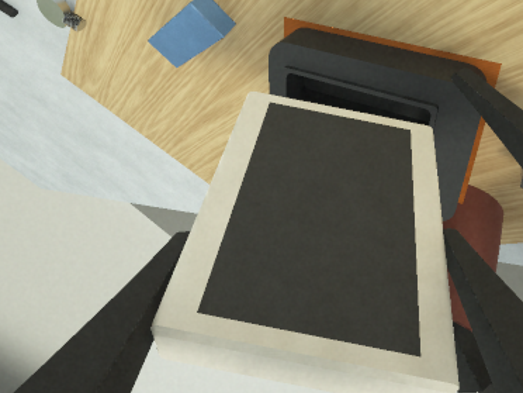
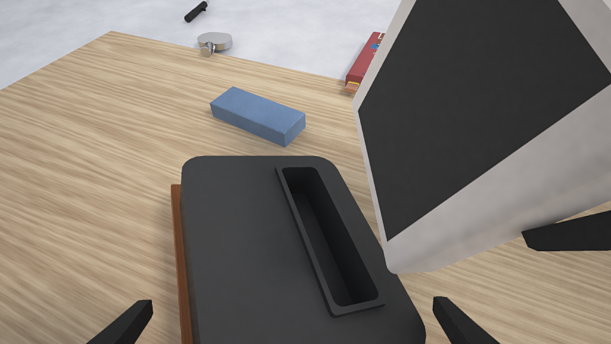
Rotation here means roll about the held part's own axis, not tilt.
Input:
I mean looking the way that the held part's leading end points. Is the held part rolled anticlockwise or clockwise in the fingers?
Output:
Clockwise

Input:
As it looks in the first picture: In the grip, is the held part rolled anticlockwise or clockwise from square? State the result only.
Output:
Clockwise

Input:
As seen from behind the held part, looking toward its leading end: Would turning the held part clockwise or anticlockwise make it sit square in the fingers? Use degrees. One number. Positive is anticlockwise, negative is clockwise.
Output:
9
